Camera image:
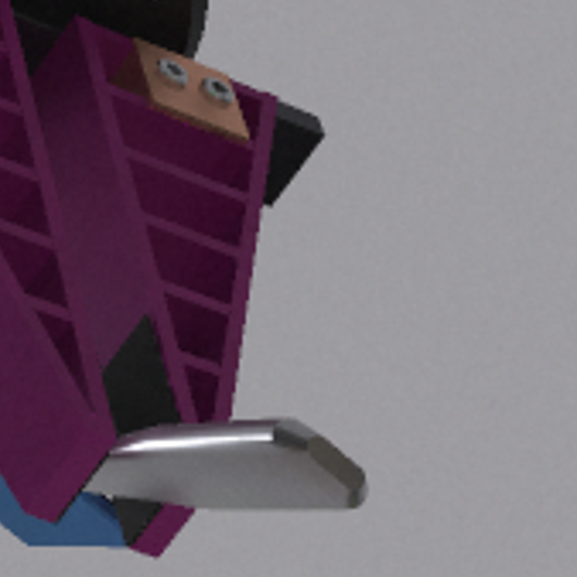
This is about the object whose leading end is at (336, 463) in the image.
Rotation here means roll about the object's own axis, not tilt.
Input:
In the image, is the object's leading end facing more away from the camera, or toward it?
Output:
toward
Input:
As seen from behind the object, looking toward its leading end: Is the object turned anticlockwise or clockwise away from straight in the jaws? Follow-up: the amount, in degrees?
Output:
20° anticlockwise
